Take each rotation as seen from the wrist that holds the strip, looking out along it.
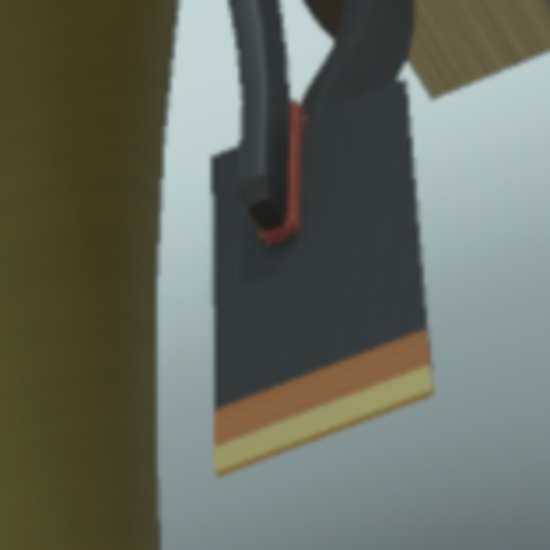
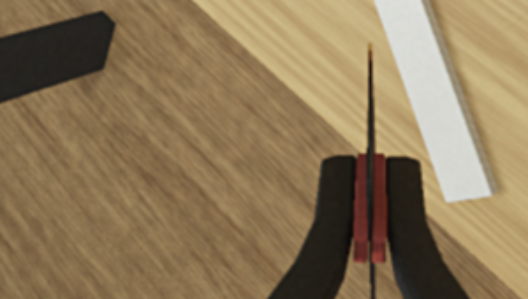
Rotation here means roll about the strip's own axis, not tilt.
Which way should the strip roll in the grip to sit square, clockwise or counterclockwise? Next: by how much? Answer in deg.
3 degrees clockwise
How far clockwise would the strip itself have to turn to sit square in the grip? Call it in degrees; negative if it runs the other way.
+3
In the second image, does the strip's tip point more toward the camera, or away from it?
away
